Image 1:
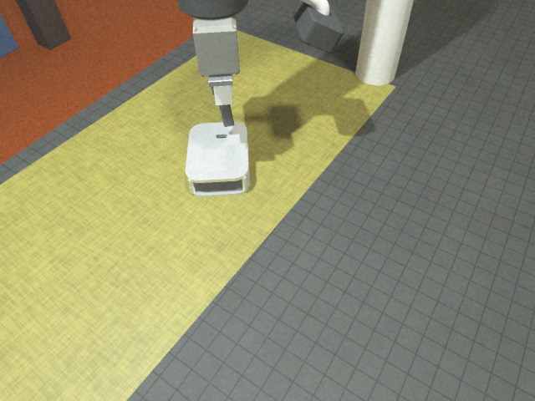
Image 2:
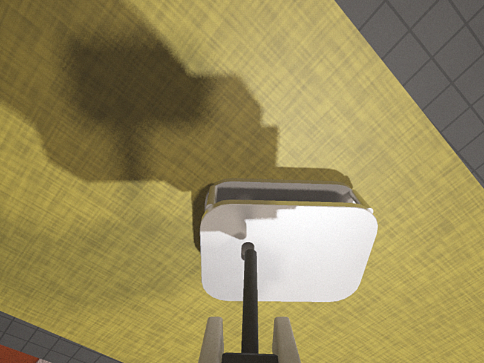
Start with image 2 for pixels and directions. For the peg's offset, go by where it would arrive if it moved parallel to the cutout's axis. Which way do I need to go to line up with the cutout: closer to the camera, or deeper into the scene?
Deeper into the scene.

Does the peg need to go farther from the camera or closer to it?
Farther from the camera, by 10 mm.

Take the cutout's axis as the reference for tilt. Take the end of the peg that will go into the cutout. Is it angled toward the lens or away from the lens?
Toward the lens

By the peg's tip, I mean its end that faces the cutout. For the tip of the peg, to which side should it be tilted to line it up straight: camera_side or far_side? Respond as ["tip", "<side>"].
["tip", "far_side"]

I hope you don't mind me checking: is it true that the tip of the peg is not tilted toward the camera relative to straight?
No

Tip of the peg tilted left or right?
Right

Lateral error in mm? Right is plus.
1 mm

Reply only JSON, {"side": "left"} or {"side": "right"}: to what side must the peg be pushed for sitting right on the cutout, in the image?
{"side": "left"}

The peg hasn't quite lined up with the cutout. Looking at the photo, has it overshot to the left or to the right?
It has overshot to the right.
